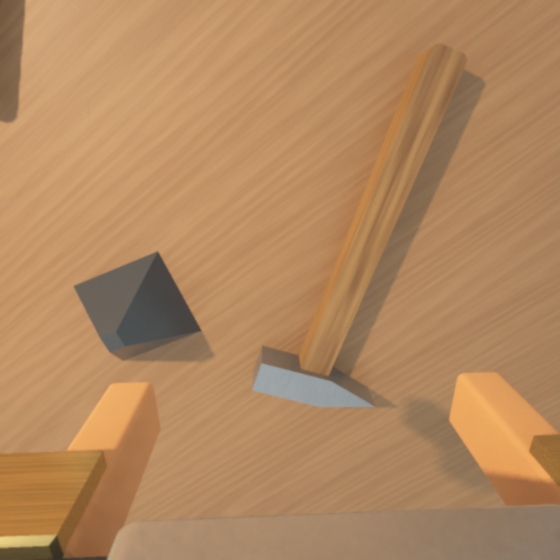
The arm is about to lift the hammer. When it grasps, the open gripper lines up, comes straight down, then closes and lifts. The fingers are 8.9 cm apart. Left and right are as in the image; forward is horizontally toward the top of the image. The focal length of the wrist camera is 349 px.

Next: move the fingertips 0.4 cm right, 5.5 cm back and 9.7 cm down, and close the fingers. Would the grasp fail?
Yes.

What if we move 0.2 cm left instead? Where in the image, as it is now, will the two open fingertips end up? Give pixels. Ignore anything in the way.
(153, 405) and (445, 396)

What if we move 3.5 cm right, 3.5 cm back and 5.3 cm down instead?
(273, 387) and (455, 382)

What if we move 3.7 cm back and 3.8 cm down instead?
(194, 414) and (394, 407)

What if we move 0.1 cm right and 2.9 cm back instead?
(172, 476) and (438, 466)

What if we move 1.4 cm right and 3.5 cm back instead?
(214, 487) and (474, 477)

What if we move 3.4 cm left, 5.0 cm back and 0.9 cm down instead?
(90, 501) and (328, 492)

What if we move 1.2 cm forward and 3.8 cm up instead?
(92, 488) and (556, 471)
